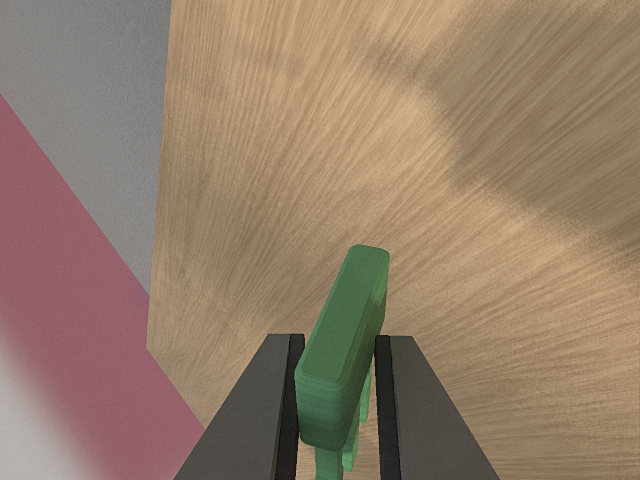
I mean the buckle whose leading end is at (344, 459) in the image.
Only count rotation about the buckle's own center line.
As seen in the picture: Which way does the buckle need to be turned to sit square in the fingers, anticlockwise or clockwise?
anticlockwise
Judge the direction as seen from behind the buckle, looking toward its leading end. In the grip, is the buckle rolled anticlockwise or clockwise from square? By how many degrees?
16° clockwise
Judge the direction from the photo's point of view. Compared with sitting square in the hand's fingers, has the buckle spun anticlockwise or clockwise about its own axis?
clockwise
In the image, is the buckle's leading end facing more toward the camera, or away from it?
away
